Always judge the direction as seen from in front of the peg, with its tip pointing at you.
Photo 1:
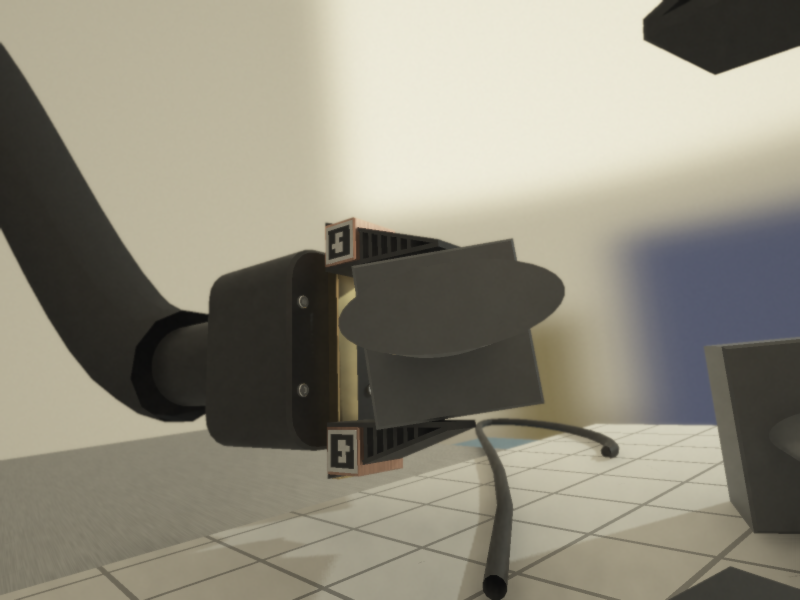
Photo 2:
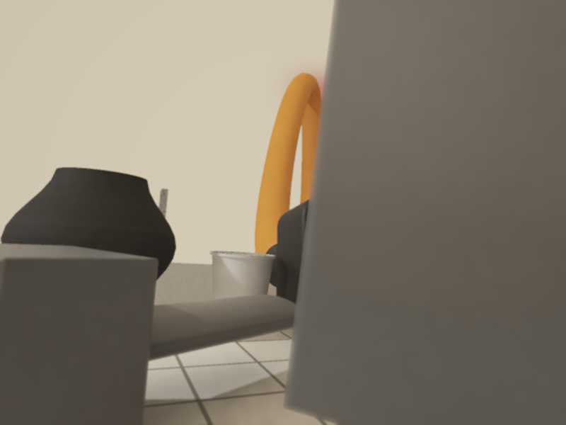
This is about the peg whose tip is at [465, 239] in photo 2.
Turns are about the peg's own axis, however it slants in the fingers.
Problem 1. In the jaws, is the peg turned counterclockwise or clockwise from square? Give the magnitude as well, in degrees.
counterclockwise, 7°
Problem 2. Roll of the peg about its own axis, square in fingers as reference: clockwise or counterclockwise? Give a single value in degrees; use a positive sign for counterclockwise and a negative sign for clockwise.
7
